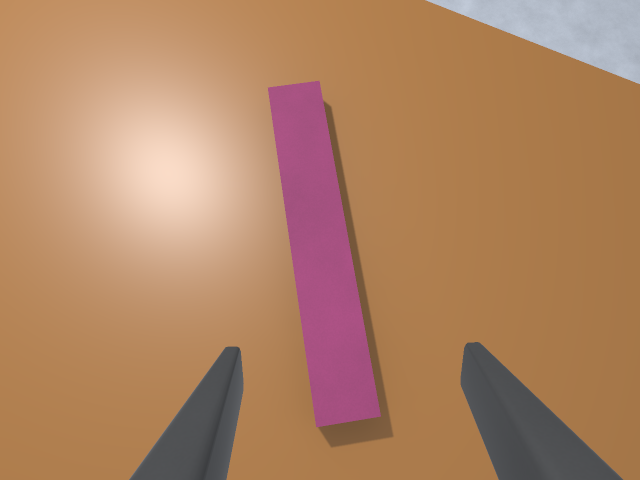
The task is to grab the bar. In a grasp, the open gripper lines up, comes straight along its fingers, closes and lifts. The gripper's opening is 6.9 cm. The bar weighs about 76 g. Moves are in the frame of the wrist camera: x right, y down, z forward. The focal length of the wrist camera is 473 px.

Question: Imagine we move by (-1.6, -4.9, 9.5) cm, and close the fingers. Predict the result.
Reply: It's held firmly, and lifts cleanly.

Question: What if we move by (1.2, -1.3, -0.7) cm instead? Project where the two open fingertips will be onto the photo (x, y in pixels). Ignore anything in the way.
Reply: (279, 329) and (509, 325)

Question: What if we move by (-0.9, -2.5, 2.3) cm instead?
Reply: (226, 282) and (417, 278)

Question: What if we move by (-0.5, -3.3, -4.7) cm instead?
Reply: (183, 272) and (504, 267)
